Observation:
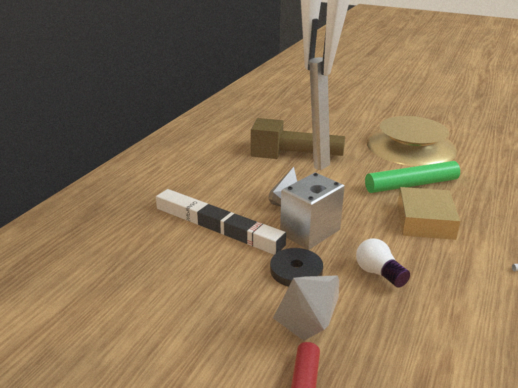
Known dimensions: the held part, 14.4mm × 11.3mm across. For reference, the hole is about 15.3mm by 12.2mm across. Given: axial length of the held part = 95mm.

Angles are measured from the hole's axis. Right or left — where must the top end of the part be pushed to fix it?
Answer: It must be pushed to the right.

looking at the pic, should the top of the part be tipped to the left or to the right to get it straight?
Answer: right

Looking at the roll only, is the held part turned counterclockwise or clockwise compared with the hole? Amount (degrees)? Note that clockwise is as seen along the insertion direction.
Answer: Can't tell exactly from this view: somewhere between 18.0 degrees clockwise and 11.0 degrees counterclockwise. A closer look or another angle would help.

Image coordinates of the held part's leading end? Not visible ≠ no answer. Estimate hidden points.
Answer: (322, 166)

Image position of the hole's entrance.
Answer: (318, 189)

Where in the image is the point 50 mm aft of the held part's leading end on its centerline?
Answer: (320, 113)

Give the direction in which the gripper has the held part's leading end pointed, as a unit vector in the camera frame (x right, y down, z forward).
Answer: [0.09, 0.85, 0.51]

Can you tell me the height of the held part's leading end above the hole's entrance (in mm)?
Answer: 23 mm

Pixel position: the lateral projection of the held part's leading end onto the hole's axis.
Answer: (320, 166)

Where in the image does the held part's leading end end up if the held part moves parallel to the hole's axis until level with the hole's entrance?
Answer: (320, 189)

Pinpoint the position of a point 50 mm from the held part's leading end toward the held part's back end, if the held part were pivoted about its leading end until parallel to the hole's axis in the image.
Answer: (326, 112)
